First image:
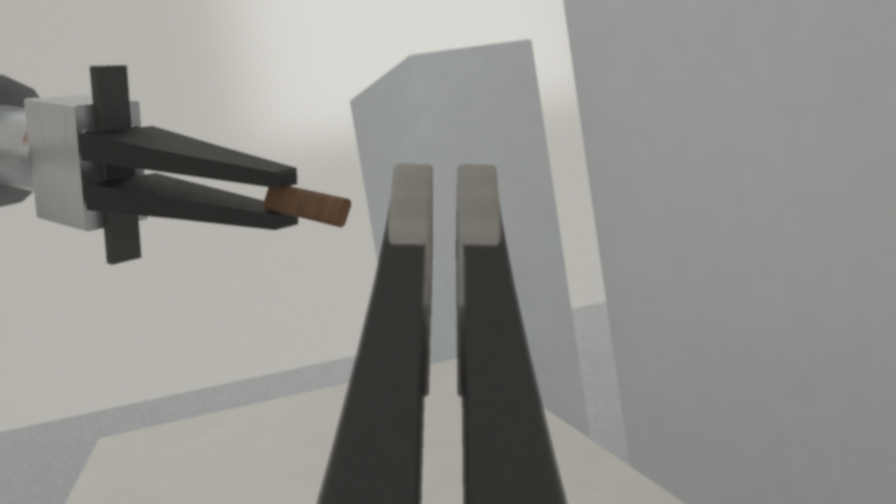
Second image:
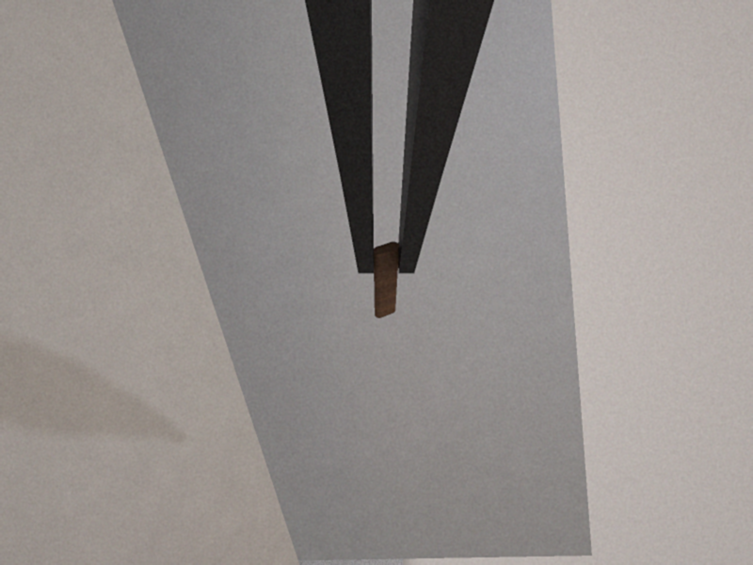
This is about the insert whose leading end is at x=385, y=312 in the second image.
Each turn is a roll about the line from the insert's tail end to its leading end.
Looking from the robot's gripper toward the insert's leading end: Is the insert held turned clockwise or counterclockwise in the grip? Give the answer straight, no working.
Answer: counterclockwise
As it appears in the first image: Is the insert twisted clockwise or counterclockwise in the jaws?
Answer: clockwise
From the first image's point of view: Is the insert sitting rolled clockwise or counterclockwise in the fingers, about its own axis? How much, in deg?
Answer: 25° clockwise
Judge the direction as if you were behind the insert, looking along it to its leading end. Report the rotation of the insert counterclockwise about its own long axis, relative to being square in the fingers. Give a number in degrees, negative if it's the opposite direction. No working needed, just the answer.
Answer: +25
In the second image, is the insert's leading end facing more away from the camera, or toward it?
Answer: away
